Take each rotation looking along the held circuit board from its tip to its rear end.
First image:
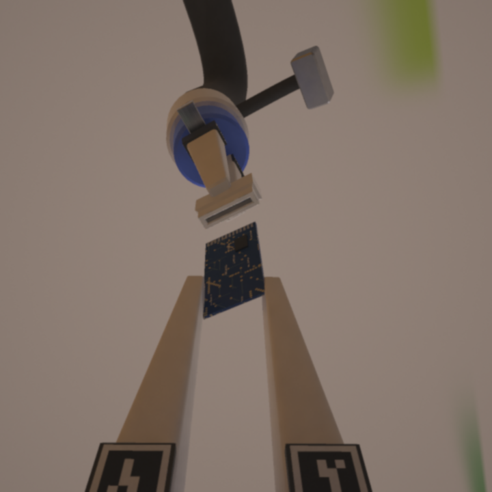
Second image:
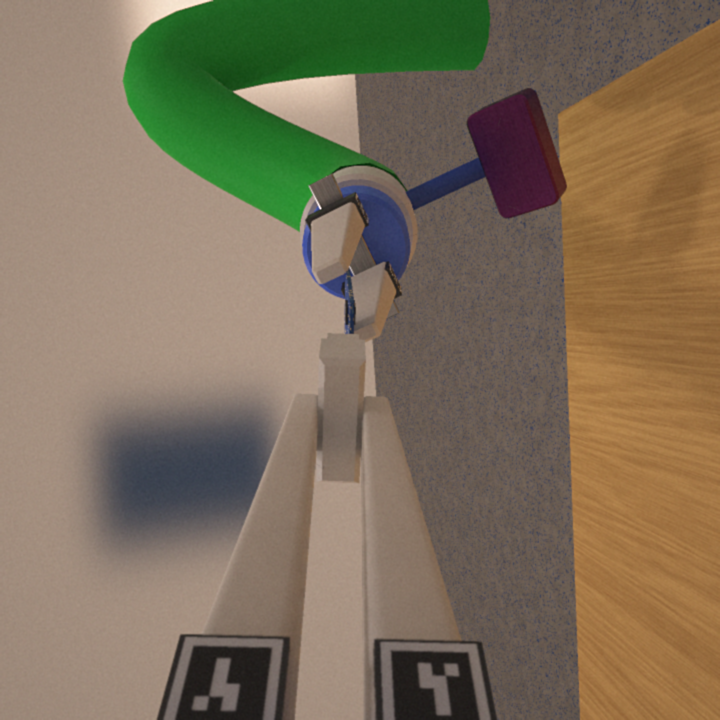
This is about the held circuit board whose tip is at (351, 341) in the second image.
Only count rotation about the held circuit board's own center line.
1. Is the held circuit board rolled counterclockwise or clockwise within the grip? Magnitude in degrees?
clockwise, 28°

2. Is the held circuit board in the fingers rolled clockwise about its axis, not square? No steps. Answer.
yes
